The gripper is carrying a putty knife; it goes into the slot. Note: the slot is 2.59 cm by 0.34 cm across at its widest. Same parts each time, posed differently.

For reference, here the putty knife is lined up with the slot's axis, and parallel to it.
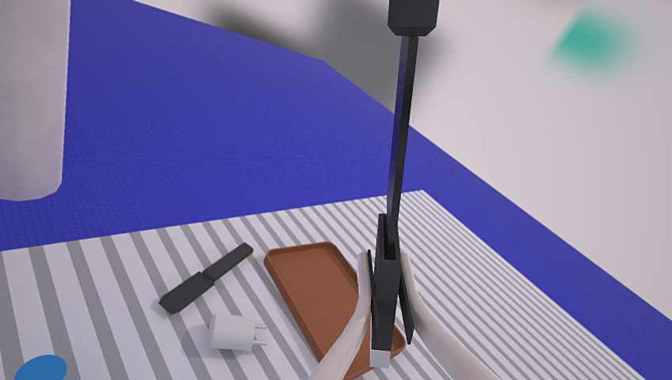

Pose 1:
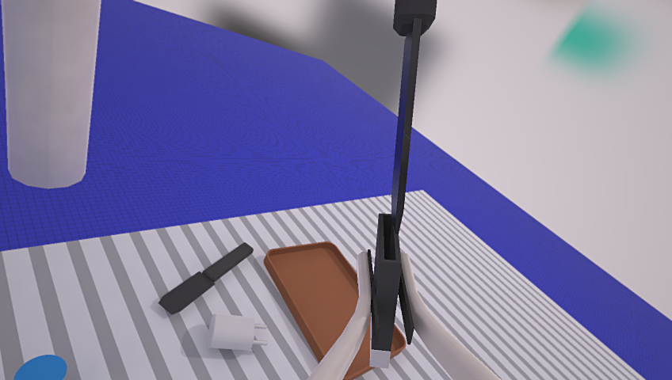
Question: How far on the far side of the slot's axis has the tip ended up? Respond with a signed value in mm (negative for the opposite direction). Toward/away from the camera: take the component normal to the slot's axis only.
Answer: 2
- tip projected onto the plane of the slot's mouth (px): [393, 232]

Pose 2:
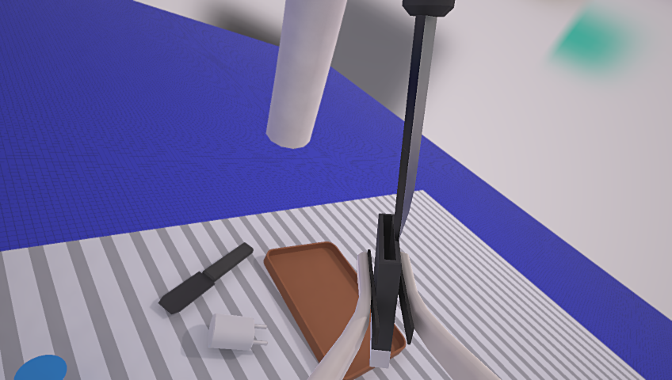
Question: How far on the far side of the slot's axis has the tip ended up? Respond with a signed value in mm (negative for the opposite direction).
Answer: 0
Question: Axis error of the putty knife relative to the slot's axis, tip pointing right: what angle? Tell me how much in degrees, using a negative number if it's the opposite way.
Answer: 0
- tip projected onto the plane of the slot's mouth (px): [401, 236]

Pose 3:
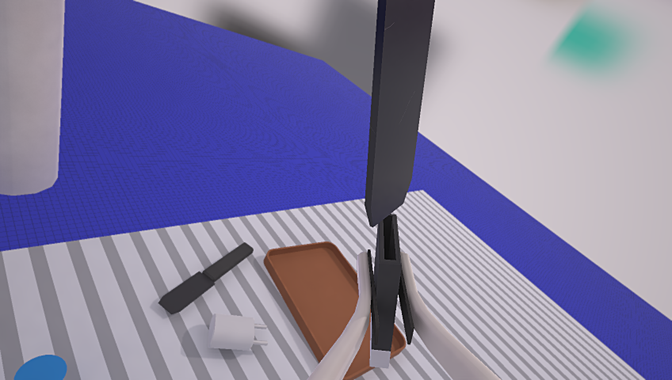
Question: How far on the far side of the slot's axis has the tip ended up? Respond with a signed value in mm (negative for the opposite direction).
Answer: -2
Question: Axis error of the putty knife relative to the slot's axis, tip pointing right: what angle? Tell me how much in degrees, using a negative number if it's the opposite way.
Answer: 0
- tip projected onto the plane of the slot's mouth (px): [385, 239]
